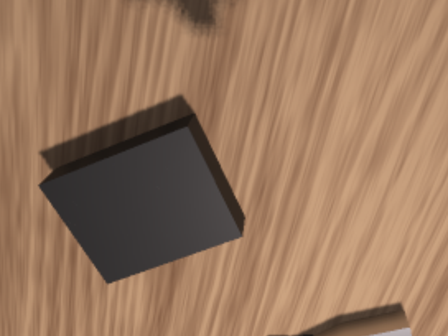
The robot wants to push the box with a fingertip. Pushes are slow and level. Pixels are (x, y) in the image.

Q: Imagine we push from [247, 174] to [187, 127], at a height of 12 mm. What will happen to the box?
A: It slides, and turns counterclockwise by about 20° (seen from above).
